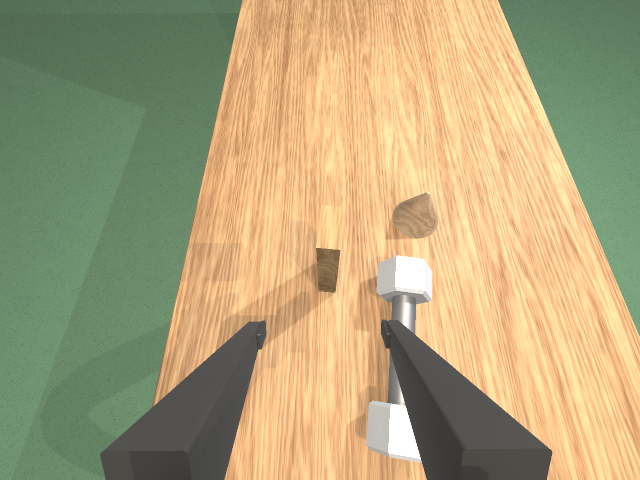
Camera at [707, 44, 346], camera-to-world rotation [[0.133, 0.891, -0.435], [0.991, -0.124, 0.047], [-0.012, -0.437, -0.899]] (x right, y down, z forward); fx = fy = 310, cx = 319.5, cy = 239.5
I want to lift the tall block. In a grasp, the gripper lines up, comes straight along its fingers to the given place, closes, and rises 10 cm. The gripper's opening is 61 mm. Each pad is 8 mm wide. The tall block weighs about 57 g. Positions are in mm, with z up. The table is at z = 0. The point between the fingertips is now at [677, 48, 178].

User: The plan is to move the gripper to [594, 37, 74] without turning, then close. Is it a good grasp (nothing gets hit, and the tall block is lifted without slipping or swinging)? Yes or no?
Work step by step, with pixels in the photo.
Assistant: Open fingertips: [268, 260] and [332, 259]
Their height above the table: 74 mm
Way in: a finger hits the tall block at [338, 263].
Answer: No
